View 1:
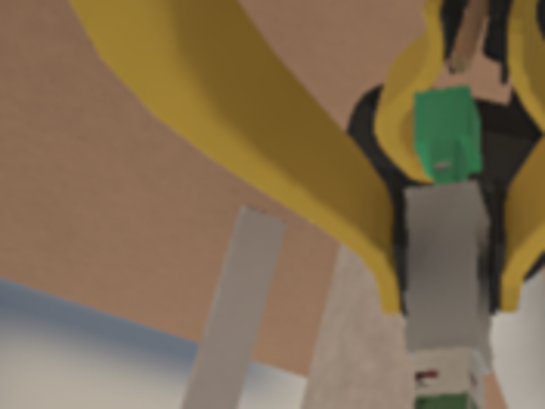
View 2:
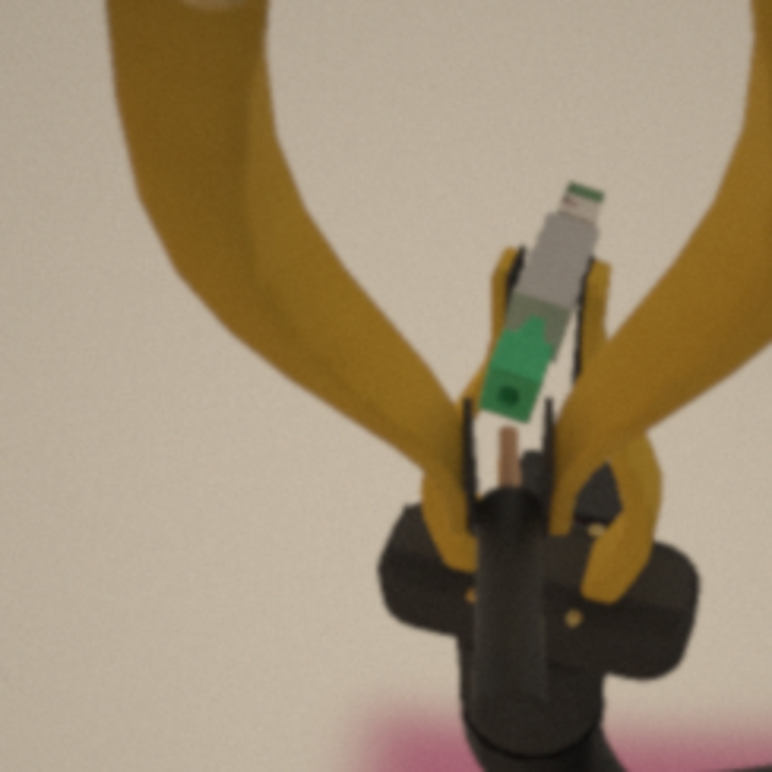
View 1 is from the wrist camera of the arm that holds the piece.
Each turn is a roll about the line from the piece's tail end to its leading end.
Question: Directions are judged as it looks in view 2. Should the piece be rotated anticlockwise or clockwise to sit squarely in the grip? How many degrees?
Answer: anticlockwise, 11 deg
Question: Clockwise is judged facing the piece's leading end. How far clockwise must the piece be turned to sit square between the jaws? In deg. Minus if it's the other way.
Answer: -11
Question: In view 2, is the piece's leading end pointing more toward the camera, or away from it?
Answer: toward
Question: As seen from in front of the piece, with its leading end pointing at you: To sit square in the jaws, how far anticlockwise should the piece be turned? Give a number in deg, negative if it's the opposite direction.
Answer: 11
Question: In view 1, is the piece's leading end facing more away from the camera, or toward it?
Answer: away
